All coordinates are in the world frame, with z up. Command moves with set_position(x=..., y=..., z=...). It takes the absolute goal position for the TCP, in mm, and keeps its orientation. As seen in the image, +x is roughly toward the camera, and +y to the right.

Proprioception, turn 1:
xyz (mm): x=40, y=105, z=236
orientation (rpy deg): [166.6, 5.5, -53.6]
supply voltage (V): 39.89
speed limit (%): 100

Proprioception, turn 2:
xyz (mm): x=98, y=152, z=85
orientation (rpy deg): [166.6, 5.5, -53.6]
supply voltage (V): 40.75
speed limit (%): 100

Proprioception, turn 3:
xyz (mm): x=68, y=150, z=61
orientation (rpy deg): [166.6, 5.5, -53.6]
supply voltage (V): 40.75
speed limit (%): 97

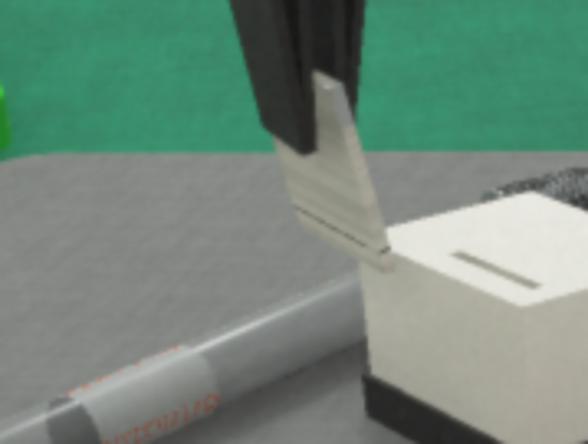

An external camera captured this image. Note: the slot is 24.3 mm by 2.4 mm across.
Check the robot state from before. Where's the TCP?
x=68, y=150, z=61

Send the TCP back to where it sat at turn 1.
set_position(x=40, y=105, z=236)
